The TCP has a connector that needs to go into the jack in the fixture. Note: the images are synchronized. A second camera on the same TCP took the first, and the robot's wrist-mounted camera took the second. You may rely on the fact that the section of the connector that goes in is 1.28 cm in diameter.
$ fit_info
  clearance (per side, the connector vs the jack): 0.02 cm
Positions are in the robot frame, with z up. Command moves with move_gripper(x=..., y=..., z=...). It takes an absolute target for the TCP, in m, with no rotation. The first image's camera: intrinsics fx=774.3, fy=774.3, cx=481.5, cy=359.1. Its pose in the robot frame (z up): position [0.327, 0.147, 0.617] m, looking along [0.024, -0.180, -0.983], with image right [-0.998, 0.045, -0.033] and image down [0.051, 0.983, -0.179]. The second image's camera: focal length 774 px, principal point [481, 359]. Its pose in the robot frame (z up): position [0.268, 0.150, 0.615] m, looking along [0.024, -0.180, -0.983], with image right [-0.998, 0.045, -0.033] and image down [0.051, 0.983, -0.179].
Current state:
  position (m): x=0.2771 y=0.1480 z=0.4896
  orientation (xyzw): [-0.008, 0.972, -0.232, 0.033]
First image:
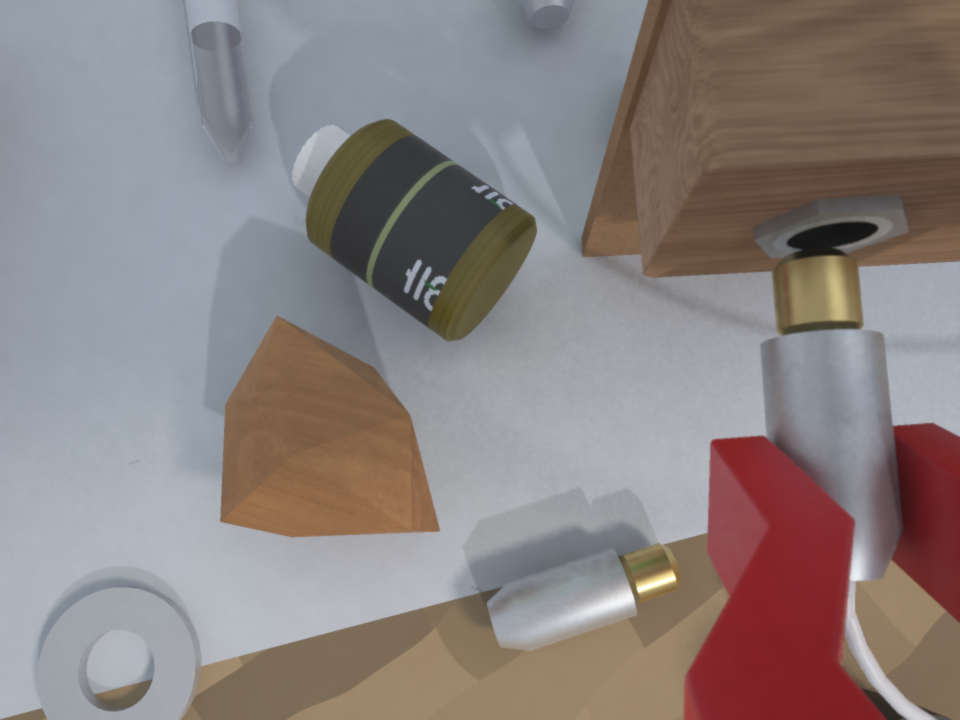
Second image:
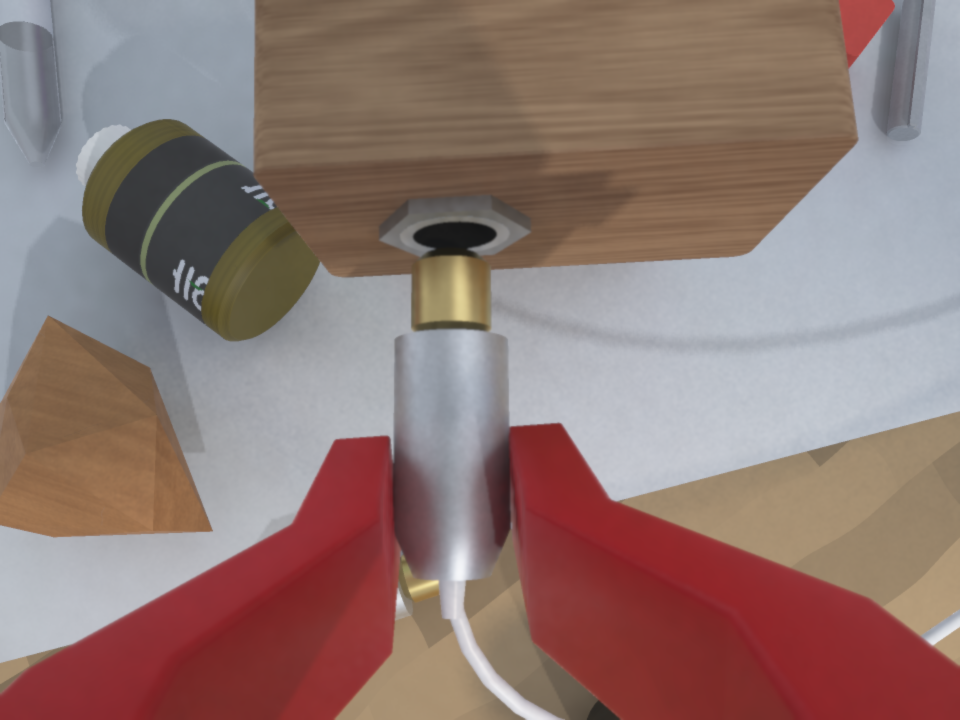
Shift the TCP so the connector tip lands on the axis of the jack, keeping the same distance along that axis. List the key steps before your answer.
Now at x=0.2771 y=0.1480 z=0.4896
Move by x=-0.0010 y=0.0000 z=0.0052
x: 0.2771 - 0.0010 = 0.2761
y: 0.1480 + 0.0000 = 0.1480
z: 0.4896 + 0.0052 = 0.4948
=> move_gripper(x=0.2761, y=0.1480, z=0.4948)
